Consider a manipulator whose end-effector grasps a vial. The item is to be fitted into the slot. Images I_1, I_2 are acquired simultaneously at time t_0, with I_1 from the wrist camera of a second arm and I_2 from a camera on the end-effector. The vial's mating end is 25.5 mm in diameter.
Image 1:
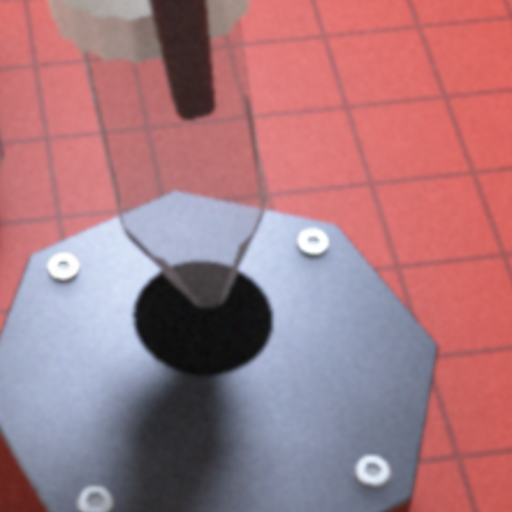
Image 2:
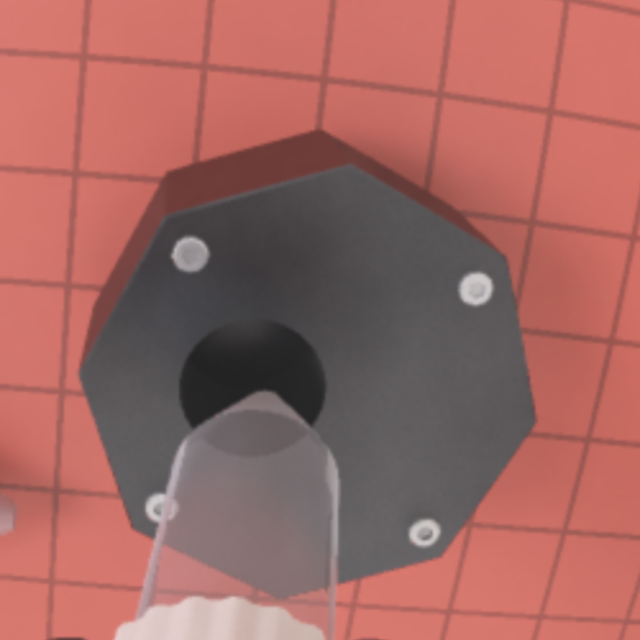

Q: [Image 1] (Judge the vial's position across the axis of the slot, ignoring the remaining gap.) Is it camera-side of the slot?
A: Yes.

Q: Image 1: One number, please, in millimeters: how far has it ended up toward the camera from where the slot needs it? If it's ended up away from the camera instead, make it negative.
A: +1.3 mm

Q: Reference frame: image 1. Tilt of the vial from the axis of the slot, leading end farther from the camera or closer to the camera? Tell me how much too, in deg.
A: closer, 5°

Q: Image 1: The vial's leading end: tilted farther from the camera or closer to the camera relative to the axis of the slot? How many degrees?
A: closer, 5°

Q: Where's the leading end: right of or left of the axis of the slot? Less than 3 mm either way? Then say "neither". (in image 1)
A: neither

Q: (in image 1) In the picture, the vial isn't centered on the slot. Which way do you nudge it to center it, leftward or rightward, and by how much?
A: Leftward, 0.8 mm

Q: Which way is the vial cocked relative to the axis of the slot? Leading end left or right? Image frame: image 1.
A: right

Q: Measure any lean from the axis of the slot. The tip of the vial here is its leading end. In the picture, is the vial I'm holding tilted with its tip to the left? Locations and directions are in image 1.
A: No

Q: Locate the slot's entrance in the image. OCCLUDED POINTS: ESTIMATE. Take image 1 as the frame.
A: [203, 316]

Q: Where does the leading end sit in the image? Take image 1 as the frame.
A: [208, 294]

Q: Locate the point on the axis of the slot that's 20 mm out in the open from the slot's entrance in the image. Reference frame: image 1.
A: [207, 250]

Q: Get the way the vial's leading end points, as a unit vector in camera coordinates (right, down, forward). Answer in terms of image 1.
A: [0.17, 0.73, 0.66]

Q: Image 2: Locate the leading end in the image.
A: [265, 407]

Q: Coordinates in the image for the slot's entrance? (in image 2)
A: [252, 389]

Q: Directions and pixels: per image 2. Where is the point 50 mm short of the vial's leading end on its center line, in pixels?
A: [239, 595]

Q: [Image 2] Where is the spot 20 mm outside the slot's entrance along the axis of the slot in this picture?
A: [260, 434]

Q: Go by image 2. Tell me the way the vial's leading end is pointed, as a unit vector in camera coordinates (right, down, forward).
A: [0.15, -0.53, 0.83]

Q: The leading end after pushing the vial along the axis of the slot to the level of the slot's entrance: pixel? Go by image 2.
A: [261, 388]

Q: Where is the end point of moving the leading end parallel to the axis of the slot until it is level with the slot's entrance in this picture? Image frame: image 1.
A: [206, 323]

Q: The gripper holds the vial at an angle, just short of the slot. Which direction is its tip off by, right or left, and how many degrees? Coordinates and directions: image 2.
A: Right, 9 degrees

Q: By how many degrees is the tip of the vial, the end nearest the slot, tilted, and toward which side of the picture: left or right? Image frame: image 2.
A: 9° to the right
